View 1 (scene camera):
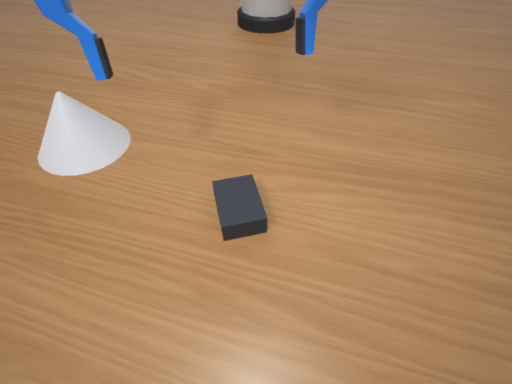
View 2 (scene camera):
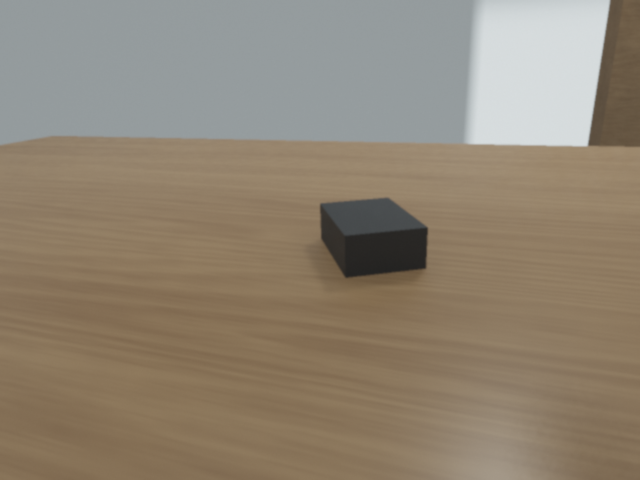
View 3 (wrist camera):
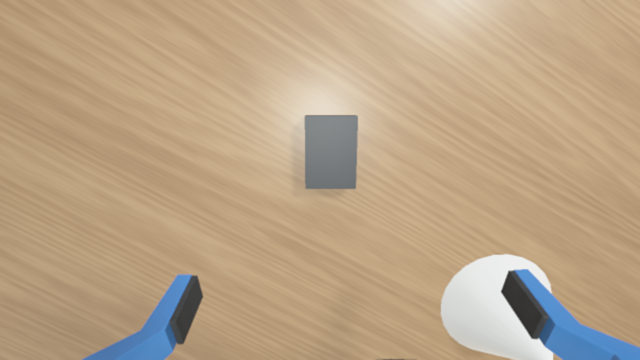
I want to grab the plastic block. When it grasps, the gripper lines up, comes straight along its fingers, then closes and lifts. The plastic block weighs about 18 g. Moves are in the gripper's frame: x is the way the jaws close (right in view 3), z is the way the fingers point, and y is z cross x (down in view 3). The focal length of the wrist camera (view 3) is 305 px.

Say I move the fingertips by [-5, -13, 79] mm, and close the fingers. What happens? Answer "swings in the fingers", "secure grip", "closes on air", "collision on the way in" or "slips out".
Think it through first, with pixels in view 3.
Open fingertips: [234, 159] and [424, 156]
Their height above the table: 20 mm
Way in: clear.
Between the pads: nothing. They close 3 mm short of it.
Answer: closes on air

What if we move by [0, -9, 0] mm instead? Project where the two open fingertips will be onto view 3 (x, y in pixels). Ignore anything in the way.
[195, 266] and [510, 261]

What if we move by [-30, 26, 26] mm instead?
[167, 283] and [395, 280]

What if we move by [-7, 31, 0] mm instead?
[197, 340] and [465, 336]

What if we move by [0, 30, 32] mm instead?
[235, 278] and [452, 274]

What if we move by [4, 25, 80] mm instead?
[259, 214] and [431, 211]

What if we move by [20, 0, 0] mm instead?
[256, 284] and [560, 279]

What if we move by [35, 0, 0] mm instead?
[300, 283] and [604, 279]
